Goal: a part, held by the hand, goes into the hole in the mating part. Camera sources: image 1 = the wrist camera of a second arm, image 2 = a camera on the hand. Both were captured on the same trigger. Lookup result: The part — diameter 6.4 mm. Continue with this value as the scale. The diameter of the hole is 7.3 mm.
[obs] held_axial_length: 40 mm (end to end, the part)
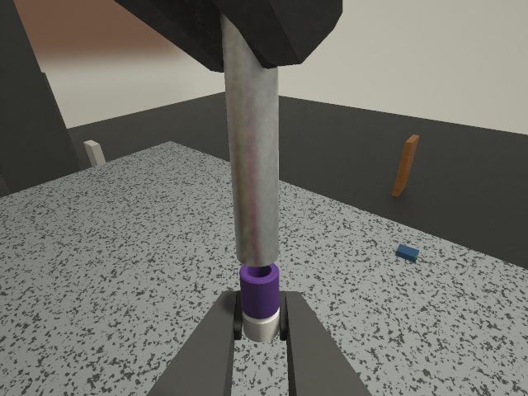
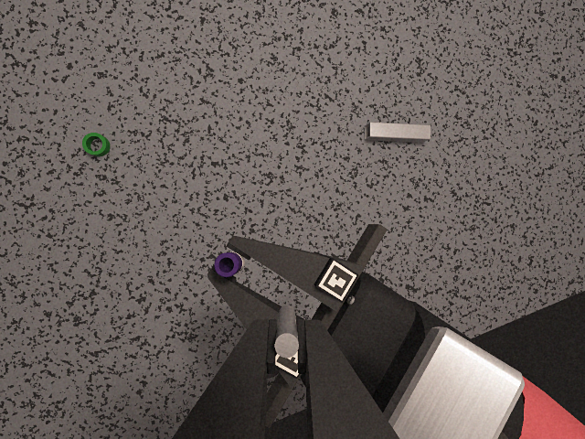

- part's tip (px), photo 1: x=257, y=254
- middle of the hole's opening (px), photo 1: x=259, y=270
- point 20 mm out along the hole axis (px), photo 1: x=256, y=208
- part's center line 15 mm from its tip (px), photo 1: x=254, y=156
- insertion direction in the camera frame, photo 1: [0.02, 0.93, 0.37]
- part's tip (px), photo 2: x=287, y=313
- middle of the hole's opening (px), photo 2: x=226, y=265
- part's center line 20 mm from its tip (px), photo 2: x=286, y=326
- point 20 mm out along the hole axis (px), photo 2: x=217, y=268
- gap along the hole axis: 27.1 mm
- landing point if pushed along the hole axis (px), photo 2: x=287, y=301
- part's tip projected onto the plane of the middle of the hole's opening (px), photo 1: x=262, y=379
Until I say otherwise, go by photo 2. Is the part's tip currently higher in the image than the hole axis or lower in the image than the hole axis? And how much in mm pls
17.1 mm lower
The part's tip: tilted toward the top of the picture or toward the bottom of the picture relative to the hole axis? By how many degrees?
0°
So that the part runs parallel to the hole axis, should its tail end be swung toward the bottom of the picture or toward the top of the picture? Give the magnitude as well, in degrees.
0°
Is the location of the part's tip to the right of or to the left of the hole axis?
right
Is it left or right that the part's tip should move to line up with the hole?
left
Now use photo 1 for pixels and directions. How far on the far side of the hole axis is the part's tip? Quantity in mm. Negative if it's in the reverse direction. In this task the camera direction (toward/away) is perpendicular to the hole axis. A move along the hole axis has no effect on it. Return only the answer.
-33.8
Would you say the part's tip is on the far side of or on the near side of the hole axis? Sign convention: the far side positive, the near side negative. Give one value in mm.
-33.8
